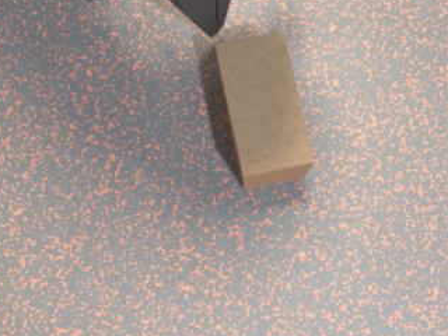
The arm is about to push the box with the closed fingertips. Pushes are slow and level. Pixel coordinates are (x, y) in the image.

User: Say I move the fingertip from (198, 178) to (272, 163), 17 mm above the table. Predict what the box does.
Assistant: It slides, and turns counterclockwise by about 35° (seen from above).
